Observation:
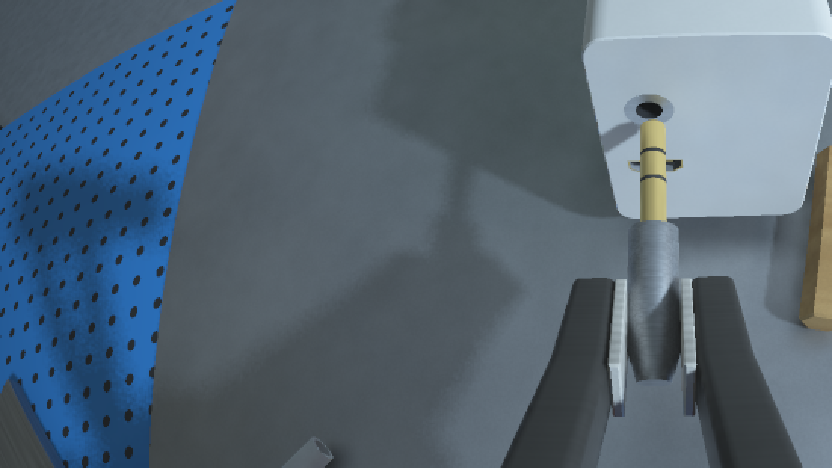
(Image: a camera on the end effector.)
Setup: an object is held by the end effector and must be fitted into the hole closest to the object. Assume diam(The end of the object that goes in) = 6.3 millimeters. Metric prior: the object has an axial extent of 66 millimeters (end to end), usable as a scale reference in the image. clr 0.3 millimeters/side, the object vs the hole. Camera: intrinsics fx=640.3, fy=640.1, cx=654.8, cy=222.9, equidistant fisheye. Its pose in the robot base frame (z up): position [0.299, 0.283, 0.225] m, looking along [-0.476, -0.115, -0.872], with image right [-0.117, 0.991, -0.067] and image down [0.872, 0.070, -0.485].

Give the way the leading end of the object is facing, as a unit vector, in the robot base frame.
[-0.99, -0.12, 0.06]
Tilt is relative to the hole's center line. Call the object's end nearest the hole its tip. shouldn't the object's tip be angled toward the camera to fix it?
no
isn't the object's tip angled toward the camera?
yes
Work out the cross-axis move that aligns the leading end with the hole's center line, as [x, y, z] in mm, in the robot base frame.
[0.1, -0.9, 1.6]
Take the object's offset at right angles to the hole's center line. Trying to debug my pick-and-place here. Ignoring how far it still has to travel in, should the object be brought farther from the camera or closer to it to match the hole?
Closer
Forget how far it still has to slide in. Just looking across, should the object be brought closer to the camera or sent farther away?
closer
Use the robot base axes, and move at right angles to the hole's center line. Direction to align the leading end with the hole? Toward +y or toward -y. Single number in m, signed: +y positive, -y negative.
-0.0009
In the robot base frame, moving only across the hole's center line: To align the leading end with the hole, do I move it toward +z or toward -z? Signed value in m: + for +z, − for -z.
0.0016
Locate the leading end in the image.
(652, 124)
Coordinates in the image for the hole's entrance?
(649, 110)
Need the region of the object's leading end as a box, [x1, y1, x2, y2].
[644, 119, 661, 129]
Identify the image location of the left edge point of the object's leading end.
(644, 124)
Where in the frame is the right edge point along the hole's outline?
(662, 110)
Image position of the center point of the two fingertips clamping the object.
(654, 304)
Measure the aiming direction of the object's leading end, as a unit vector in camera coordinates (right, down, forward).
[-0.01, -0.90, 0.43]
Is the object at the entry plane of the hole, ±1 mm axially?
no
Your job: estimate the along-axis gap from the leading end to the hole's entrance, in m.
0.0034 m
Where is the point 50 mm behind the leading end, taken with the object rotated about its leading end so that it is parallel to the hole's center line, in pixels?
(651, 309)
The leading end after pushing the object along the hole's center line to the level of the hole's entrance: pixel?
(653, 114)
